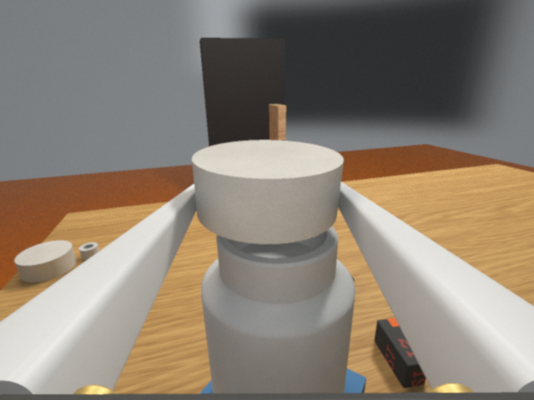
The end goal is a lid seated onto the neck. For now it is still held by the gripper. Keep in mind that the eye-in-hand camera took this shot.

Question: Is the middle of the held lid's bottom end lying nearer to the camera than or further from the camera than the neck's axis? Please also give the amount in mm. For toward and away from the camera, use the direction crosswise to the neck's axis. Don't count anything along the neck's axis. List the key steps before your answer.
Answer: Leading end at (266, 208), neck at (276, 231)
Gap along the axis ≈ 10.9 mm
Pushed straight on, it lands at (267, 231)
Its miss has a component of 0.4 px nearer to the camera
Scale that way ≈ 1.06 px/mm
Offset = 0.4 / 1.06 = 0.4 mm
Final answer: 0.4 mm nearer
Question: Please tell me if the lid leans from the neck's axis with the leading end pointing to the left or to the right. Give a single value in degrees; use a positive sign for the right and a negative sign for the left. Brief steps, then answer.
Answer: Leading end at (266, 208)
20 mm back along its center line: (267, 162)
If it were straight, that would be at (265, 162)
The difference has a component of 1.5 px to the right
At about 2.53 px/mm, that's 1.5 / 2.53 = 0.6 mm
Its top leans asin(0.6 / 20) = 2° that way, so its leading end points to the left
Final answer: -2
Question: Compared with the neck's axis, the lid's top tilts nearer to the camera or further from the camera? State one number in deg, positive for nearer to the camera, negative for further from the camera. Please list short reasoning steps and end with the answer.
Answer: Leading end at (266, 208)
20 mm back along its center line: (267, 162)
If it were straight, that would be at (265, 162)
The difference has a component of 0.4 px nearer to the camera
At about 0.61 px/mm, that's 0.4 / 0.61 = 0.7 mm
Its top leans asin(0.7 / 20) = 2° that way, so its leading end points further from the camera
Final answer: 2
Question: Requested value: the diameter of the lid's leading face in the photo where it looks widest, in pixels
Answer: 139
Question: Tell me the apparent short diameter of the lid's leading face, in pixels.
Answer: 59
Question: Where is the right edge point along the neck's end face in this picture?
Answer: (334, 230)
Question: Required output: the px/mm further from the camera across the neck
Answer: 1.1
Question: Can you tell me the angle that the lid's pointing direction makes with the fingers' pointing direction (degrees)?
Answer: 88
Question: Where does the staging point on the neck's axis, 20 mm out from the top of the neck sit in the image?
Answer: (276, 187)
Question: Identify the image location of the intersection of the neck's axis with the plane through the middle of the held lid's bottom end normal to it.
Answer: (276, 208)
